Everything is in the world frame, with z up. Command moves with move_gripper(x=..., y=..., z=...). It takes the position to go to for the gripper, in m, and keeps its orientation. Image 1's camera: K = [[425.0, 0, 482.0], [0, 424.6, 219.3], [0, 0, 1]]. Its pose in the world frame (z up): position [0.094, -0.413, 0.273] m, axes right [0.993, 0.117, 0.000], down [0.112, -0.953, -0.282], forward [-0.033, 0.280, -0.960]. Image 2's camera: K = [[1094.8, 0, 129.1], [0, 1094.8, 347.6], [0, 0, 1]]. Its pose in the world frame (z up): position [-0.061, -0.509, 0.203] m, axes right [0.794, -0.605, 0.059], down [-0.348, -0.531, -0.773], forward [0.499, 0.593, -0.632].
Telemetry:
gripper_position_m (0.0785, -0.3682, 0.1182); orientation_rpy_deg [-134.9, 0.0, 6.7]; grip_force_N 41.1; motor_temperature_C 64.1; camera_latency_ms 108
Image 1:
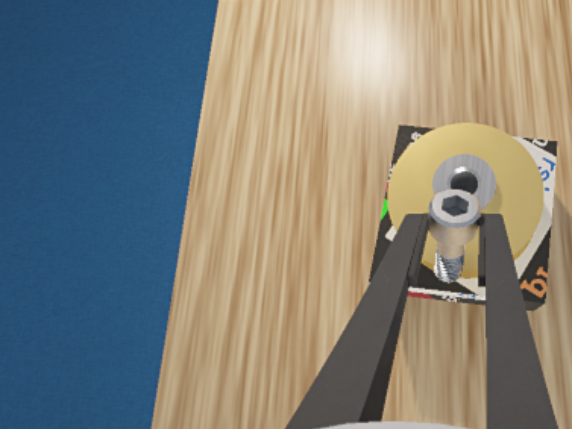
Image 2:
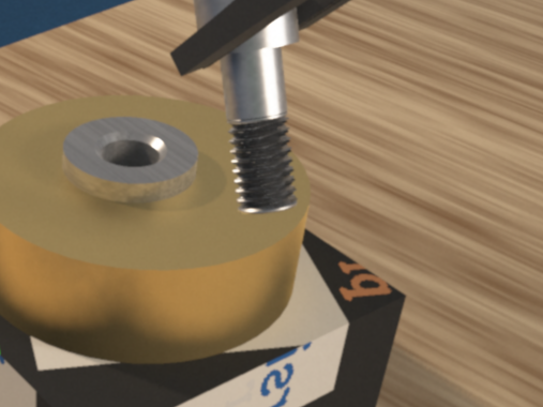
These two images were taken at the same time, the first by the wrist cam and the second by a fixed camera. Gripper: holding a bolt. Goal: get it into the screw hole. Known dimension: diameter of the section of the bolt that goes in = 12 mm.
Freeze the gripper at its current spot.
move_gripper(x=0.0785, y=-0.3682, z=0.1182)
